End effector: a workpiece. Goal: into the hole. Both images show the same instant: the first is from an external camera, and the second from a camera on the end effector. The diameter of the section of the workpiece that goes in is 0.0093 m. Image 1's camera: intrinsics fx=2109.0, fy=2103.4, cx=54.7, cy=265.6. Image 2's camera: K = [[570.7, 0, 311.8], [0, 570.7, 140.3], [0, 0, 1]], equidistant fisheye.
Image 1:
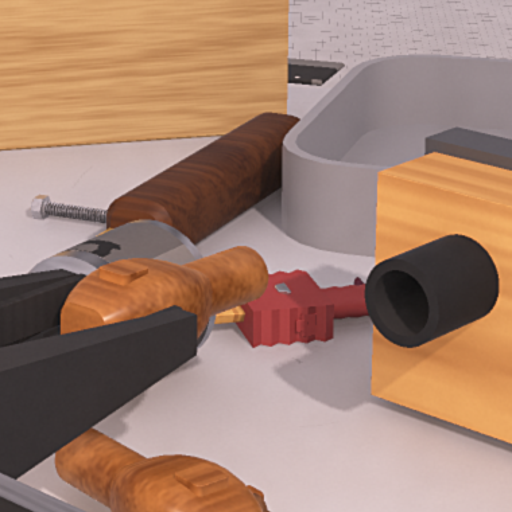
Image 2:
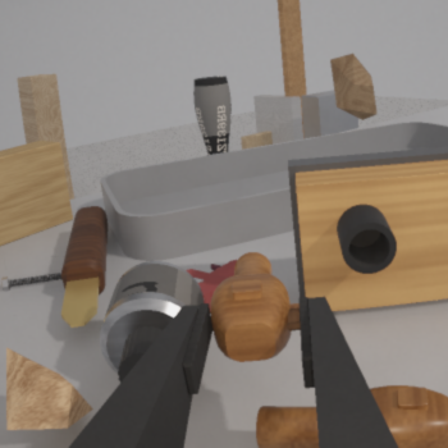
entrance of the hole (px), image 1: (401, 303)
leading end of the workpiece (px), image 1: (247, 272)
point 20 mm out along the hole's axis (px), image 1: (316, 339)
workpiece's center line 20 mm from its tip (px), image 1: (166, 301)
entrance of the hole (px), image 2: (369, 248)
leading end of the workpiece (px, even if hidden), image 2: (253, 268)
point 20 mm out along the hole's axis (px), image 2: (381, 282)
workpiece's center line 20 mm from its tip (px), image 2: (252, 301)
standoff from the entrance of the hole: 0.002 m
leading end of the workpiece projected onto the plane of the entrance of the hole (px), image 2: (253, 265)
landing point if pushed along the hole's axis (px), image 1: (255, 269)
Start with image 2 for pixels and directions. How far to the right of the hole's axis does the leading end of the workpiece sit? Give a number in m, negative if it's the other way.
-0.030
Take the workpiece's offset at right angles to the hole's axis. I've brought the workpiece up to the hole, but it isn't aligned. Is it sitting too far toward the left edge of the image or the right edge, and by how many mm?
The left edge, 30 mm
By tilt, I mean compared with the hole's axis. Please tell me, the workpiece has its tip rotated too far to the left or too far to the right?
Too far to the left.
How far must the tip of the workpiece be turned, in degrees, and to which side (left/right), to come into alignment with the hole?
3 degrees, right
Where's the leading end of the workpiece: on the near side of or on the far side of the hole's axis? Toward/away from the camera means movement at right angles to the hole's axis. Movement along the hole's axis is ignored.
far side
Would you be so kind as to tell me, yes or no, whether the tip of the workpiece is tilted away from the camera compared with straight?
Yes
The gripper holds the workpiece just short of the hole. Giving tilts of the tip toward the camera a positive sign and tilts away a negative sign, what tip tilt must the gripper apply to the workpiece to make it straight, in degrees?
+2°
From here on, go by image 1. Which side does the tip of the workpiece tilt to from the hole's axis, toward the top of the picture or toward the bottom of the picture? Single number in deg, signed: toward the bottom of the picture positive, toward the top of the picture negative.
1
